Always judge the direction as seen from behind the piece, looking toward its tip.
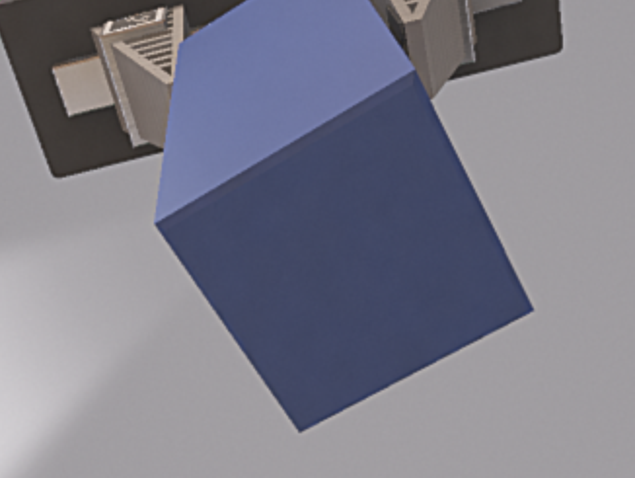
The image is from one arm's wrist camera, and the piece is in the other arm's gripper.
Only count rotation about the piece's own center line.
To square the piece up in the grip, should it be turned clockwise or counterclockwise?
Counterclockwise

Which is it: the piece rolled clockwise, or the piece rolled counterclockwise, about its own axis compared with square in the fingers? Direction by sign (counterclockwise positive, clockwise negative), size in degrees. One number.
-17
